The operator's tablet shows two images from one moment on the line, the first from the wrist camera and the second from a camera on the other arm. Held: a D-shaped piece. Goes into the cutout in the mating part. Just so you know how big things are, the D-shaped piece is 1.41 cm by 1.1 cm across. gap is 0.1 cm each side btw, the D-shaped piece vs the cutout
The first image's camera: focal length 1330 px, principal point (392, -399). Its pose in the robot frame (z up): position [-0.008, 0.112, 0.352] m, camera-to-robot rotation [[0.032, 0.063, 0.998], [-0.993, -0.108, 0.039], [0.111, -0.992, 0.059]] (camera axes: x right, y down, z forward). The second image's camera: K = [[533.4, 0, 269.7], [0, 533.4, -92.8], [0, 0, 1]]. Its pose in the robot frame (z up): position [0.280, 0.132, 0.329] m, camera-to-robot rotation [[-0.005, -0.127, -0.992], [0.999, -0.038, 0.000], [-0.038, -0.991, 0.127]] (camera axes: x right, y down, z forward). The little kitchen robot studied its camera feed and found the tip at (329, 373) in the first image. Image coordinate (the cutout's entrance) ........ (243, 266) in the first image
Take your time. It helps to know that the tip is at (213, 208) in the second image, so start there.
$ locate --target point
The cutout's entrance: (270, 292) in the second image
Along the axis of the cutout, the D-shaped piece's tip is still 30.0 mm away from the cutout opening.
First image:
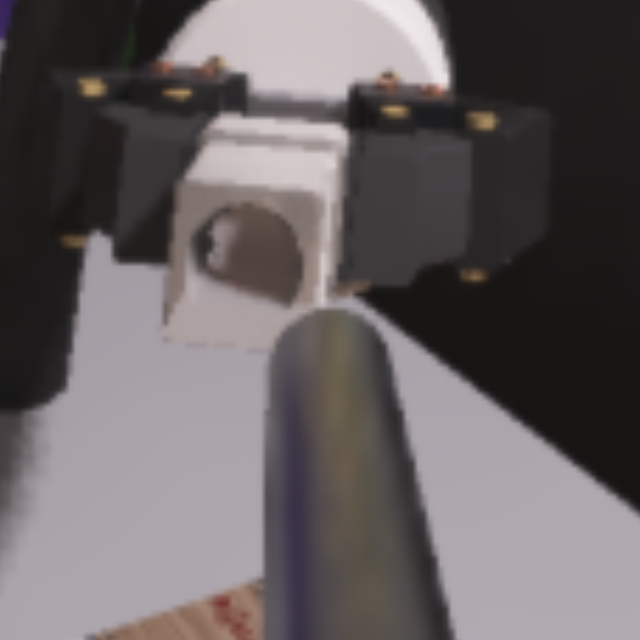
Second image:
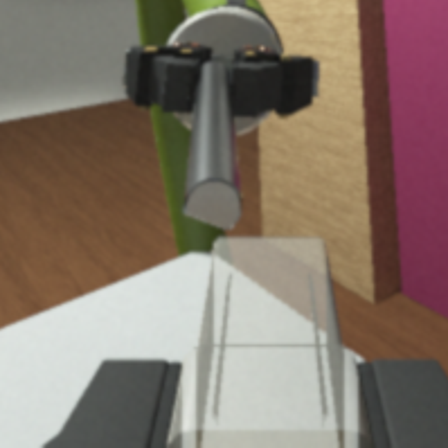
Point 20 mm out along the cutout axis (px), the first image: (222, 317)
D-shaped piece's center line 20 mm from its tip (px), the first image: (337, 452)
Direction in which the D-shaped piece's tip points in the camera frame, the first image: [-0.09, 0.19, 0.98]
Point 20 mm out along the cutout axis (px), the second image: (270, 226)
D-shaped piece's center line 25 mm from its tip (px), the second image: (213, 158)
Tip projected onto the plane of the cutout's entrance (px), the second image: (195, 300)
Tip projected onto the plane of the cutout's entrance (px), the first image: (343, 287)

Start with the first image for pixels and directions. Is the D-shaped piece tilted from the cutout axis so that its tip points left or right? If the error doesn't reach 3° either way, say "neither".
Left

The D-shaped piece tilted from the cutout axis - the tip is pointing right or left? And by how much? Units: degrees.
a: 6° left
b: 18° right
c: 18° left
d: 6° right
a

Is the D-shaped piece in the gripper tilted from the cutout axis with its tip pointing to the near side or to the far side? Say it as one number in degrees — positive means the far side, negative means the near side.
2

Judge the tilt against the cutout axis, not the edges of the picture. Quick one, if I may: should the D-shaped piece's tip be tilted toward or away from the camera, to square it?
Toward

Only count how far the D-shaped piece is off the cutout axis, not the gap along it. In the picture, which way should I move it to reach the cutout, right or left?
left

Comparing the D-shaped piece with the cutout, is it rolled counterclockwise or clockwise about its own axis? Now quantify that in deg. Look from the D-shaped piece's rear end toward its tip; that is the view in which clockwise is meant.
23° counterclockwise

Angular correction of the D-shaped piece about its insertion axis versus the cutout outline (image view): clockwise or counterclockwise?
clockwise
